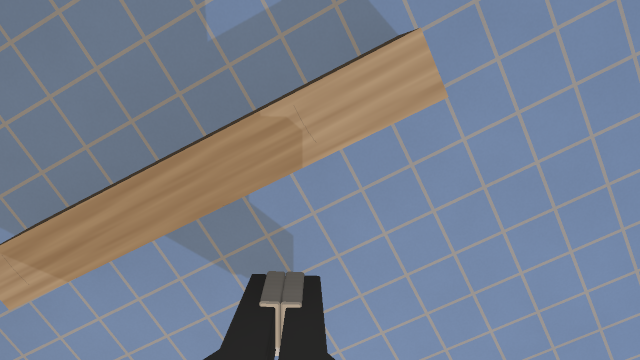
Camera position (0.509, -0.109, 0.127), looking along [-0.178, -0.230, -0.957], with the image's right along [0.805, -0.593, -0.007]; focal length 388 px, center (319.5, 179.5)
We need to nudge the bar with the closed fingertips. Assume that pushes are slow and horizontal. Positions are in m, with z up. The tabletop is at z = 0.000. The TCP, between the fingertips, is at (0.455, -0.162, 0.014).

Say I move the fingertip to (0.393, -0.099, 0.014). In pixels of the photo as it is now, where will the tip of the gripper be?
(13, 256)

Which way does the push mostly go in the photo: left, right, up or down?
left

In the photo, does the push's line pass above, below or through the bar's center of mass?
Below it

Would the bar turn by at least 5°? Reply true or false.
true

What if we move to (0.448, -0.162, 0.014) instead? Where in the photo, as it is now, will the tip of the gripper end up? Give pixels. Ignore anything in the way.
(268, 307)

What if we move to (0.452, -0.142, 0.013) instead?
(241, 255)
